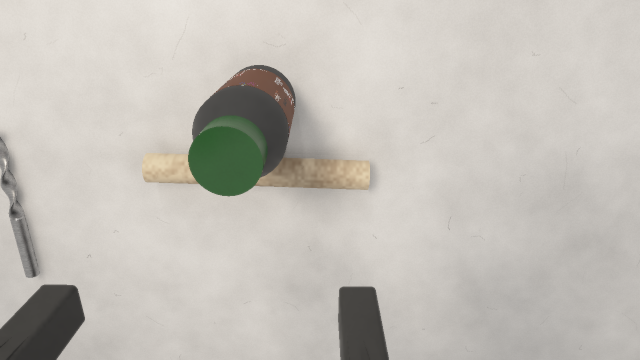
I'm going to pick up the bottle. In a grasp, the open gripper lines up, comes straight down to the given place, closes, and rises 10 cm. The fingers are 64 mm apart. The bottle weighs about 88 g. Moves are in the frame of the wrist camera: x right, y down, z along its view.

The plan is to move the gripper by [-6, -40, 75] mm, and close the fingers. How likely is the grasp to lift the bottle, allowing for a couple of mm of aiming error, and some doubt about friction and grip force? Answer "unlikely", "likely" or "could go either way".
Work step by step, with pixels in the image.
Open fingertips: [165, 157] and [317, 158]
Their height above the table: 85 mm
Way in: clear.
The fingers overlap it by 20 mm from their tips.
Width at the pads: 29 mm
Once gripped, the pads press on it about 15° from head-on.
Weight: about 88 g
Center of mass: [249, 121], 5 mm horizontally from the middle of where it's gripped
The pads can hold that.
Answer: likely

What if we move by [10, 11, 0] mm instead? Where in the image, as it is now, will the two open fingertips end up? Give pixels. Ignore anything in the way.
[121, 347] and [377, 348]
